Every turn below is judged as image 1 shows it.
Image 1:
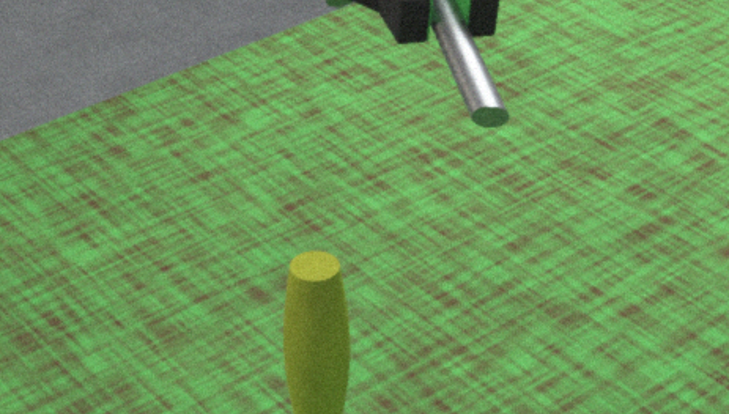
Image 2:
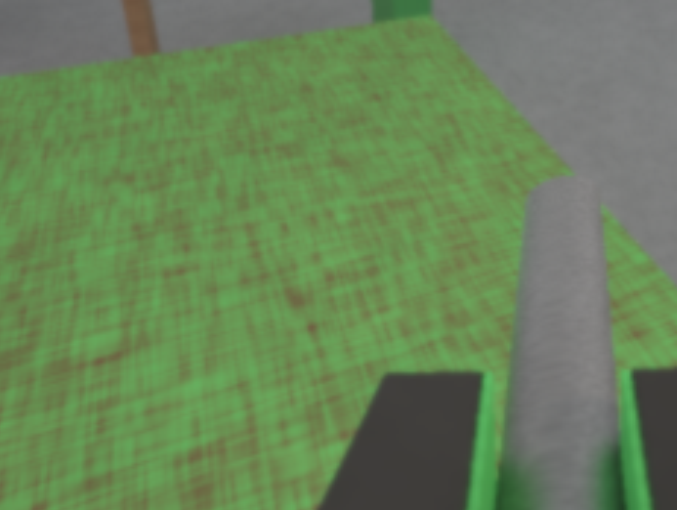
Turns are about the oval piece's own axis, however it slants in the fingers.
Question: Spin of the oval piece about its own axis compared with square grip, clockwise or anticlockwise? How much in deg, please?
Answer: clockwise, 15°
